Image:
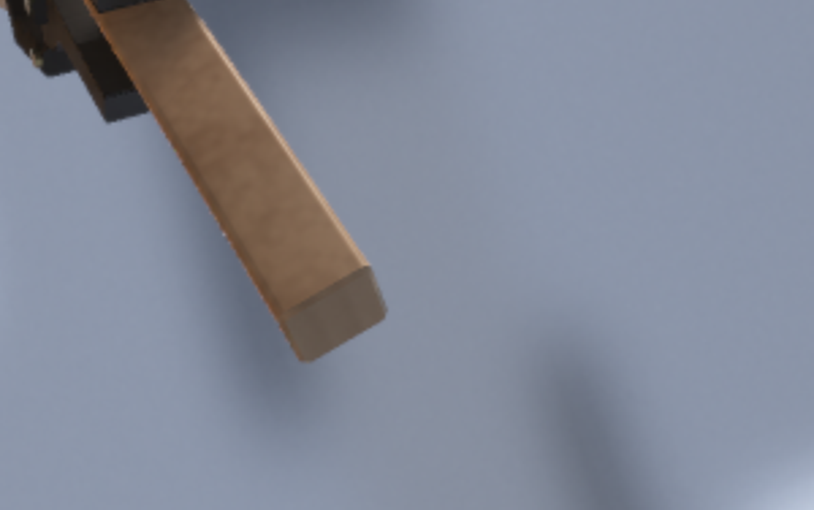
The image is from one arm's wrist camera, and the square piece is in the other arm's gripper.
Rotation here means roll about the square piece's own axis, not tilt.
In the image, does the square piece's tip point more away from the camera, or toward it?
toward

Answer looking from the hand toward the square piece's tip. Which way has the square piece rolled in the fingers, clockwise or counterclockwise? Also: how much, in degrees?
20° clockwise

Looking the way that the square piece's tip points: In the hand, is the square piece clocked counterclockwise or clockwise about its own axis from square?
clockwise

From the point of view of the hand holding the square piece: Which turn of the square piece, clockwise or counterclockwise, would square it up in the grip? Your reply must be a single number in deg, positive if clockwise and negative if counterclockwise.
-20
